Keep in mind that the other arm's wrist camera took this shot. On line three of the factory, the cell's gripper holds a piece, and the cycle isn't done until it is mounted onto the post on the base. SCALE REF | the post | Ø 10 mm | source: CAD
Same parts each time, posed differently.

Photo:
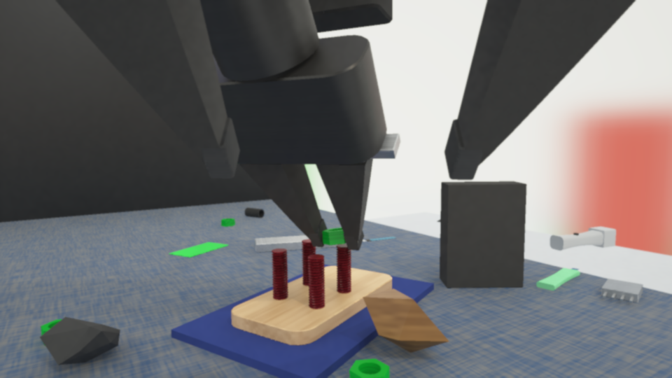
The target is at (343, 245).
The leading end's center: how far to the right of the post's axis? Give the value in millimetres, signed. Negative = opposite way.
-4
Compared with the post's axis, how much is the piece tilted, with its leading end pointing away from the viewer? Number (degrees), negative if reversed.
-4
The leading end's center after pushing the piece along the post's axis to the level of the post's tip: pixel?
(337, 246)

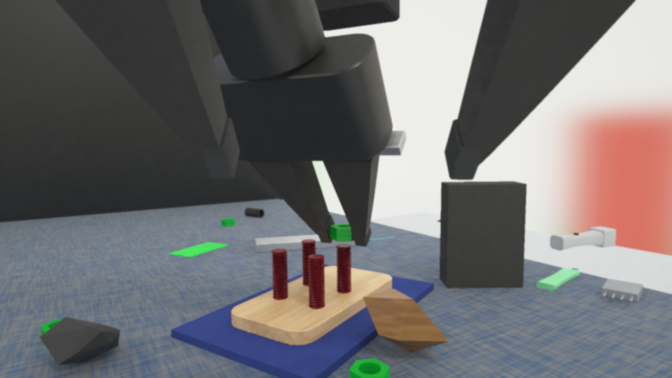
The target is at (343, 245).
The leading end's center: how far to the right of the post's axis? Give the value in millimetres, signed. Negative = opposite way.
1
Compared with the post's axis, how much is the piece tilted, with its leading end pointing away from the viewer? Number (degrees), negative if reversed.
0
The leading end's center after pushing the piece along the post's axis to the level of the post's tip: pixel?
(344, 244)

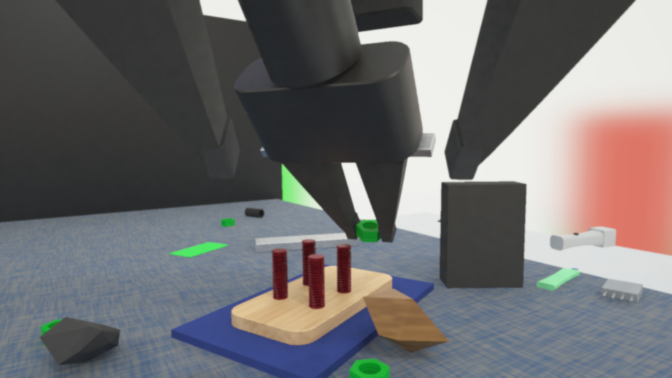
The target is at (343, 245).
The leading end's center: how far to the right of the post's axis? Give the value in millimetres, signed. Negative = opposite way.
17
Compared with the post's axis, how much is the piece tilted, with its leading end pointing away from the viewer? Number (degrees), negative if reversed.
20
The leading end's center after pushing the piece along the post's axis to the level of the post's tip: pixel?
(369, 240)

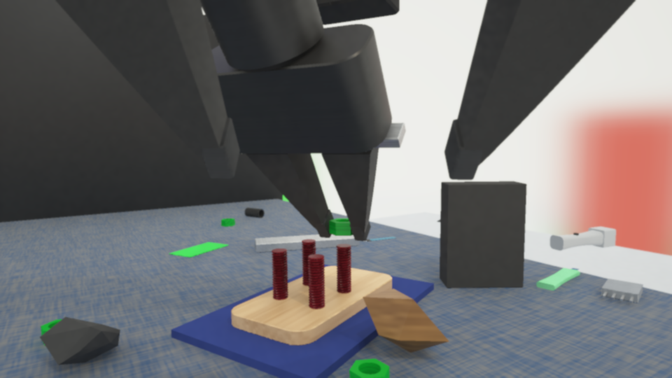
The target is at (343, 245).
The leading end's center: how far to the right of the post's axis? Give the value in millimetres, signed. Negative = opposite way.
0
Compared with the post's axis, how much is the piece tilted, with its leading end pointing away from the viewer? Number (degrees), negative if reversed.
0
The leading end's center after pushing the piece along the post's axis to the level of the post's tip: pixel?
(343, 245)

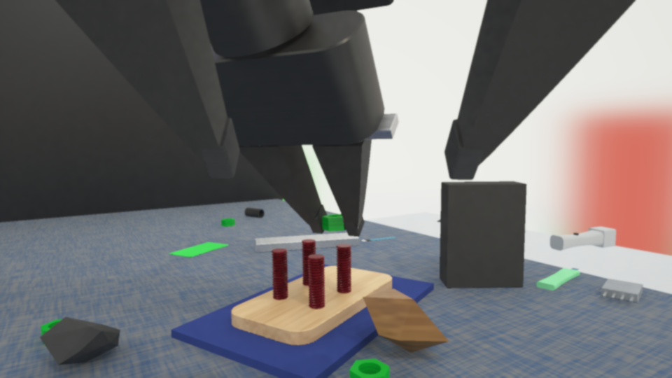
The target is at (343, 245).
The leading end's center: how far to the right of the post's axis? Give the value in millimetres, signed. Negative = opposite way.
-4
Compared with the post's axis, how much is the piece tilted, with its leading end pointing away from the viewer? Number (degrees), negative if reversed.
-2
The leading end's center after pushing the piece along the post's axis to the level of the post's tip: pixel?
(337, 247)

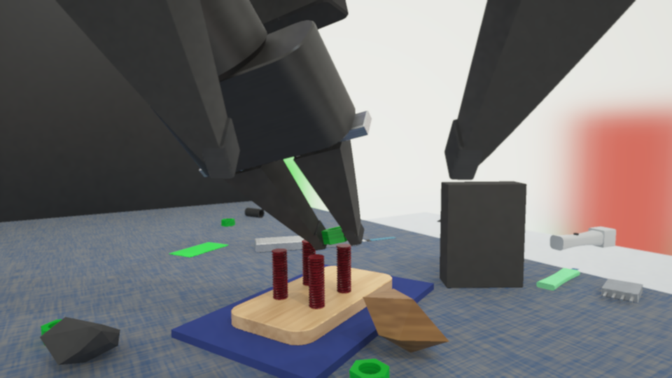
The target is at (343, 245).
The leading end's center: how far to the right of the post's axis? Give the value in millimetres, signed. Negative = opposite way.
-3
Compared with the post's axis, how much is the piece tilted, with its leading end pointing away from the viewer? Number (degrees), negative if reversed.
-5
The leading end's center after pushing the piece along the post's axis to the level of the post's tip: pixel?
(338, 248)

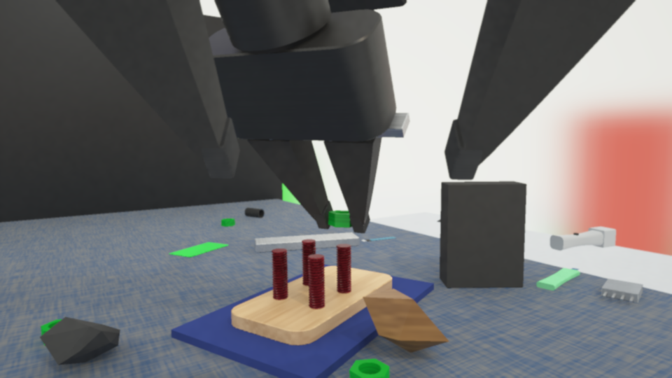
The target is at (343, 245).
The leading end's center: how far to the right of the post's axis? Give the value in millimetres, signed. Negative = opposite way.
-1
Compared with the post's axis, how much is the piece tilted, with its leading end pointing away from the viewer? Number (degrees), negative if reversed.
0
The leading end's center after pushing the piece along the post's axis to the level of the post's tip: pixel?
(342, 246)

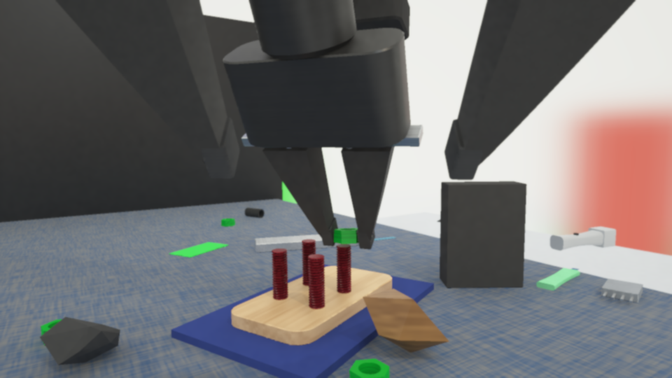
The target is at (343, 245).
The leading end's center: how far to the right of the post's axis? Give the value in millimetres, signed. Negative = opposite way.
3
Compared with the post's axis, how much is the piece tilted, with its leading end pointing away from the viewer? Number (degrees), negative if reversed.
-6
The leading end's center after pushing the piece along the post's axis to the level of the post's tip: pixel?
(348, 245)
